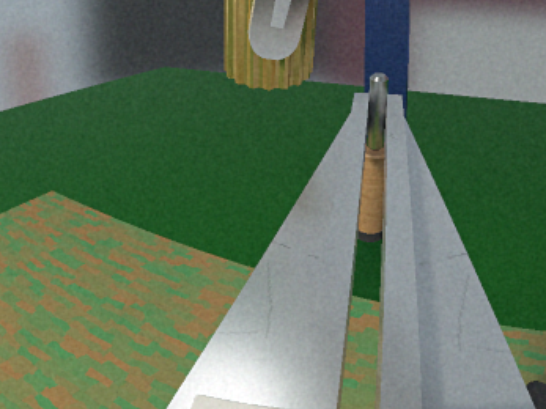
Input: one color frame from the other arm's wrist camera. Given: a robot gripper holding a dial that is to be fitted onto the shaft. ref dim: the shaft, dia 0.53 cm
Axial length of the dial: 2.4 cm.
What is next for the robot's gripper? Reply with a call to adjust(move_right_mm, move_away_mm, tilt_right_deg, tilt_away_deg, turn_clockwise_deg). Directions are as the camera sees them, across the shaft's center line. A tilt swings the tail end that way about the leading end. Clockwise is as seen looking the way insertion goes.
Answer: adjust(31.4, 3.5, -4, 5, 0)
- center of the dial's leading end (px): [268, 68]
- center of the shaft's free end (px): [379, 74]
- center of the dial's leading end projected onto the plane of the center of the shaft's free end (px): [268, 78]
